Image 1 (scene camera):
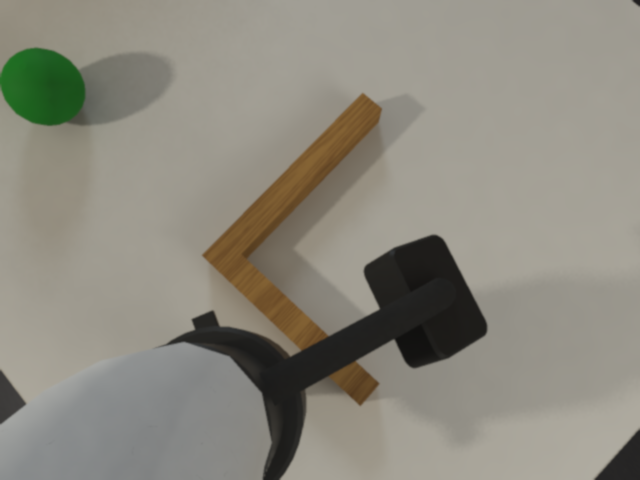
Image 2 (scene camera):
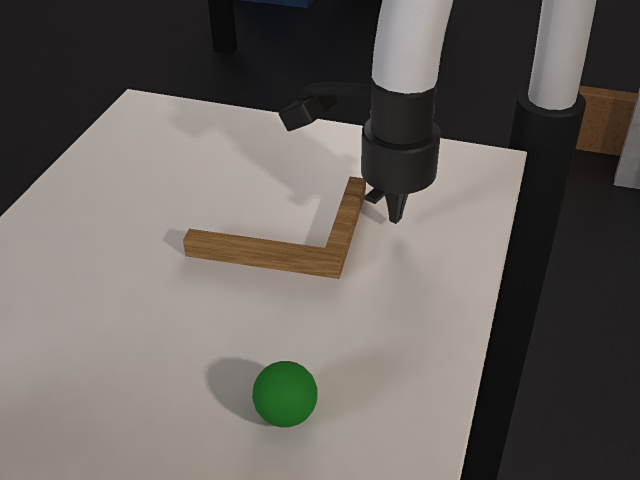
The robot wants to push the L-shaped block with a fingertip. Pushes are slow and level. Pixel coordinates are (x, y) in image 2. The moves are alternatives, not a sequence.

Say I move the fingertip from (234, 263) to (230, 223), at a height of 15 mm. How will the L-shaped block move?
It slides, and turns clockwise by about 25° (seen from above).

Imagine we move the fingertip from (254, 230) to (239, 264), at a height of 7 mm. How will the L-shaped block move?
It slides, and turns counterclockwise by about 15° (seen from above).

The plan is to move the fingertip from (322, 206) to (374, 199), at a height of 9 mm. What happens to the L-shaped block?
It slides, and turns clockwise by about 15° (seen from above).
